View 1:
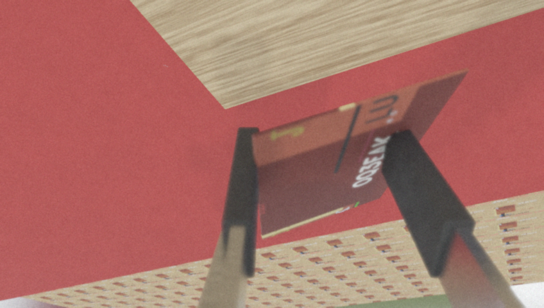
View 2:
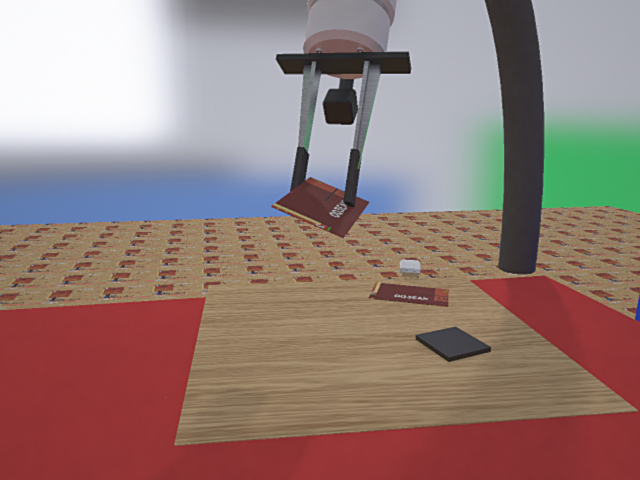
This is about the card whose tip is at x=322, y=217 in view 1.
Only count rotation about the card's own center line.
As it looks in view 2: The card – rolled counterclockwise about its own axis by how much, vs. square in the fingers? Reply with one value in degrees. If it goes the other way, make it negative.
-20

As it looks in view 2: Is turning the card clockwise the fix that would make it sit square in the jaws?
No

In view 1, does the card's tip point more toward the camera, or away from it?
Away

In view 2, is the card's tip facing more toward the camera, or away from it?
Toward

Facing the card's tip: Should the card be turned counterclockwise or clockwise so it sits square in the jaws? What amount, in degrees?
20 degrees counterclockwise
